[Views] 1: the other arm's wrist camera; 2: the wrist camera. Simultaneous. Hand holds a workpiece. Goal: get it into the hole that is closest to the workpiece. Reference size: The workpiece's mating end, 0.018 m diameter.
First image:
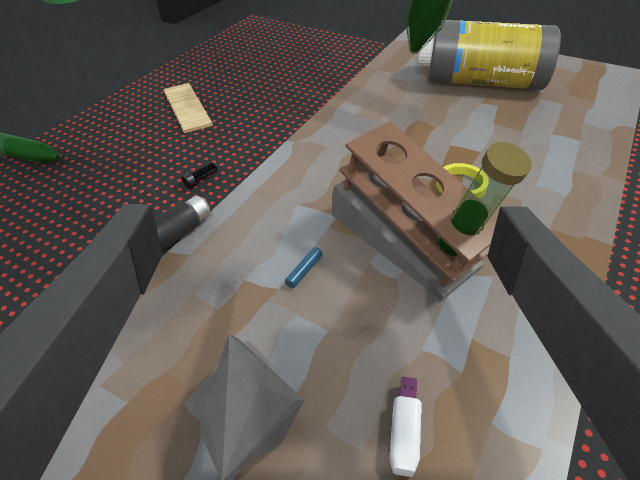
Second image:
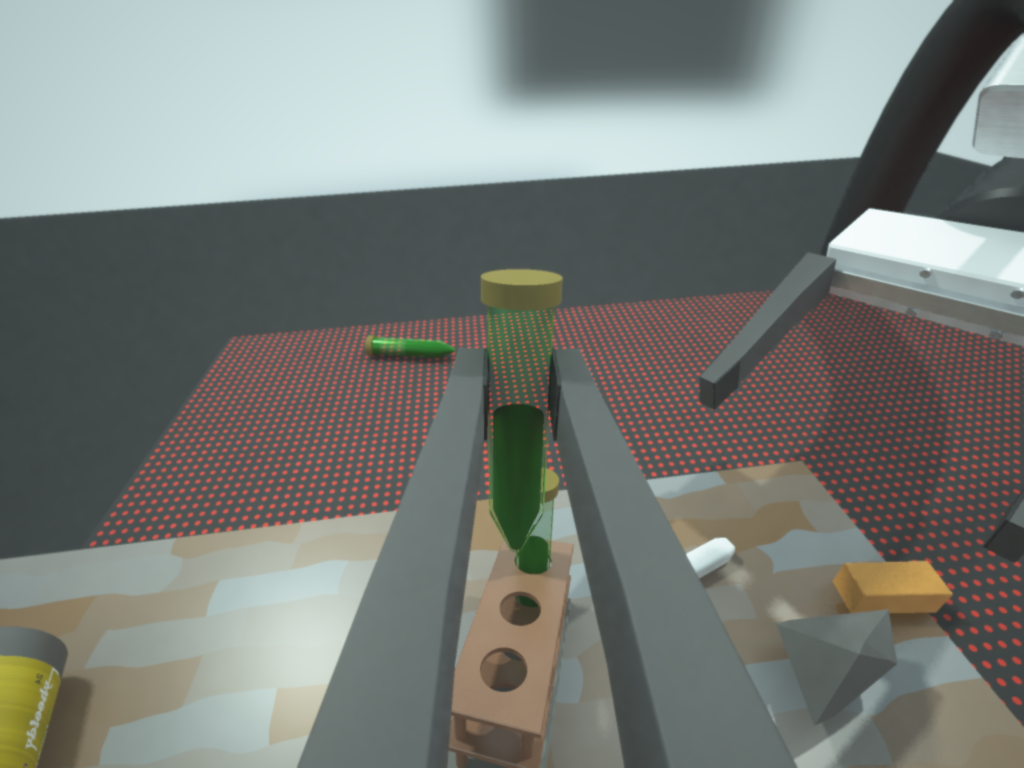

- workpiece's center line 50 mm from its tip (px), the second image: (518, 417)
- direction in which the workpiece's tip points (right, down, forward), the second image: [-0.01, 0.92, 0.40]
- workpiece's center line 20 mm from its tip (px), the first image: (426, 12)
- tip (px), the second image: (515, 547)
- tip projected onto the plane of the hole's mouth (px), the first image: (380, 150)
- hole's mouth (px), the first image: (391, 152)
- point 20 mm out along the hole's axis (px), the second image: (504, 633)
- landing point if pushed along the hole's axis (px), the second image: (512, 682)

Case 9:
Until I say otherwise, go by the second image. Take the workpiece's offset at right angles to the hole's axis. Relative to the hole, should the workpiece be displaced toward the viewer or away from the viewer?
Away from the viewer

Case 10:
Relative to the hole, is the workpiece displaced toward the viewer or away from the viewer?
Toward the viewer
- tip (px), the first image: (413, 51)
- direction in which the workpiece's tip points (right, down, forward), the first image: [-0.13, 0.55, 0.83]

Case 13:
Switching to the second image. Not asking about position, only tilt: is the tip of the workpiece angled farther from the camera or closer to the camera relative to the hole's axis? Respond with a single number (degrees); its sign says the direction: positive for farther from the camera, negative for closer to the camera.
0

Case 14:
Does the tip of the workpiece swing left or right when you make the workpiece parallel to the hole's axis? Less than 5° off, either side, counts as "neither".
neither
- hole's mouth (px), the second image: (503, 668)
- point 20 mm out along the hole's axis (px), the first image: (400, 128)

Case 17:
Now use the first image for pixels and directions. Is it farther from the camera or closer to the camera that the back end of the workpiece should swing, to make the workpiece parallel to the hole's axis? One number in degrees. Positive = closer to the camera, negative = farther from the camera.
0
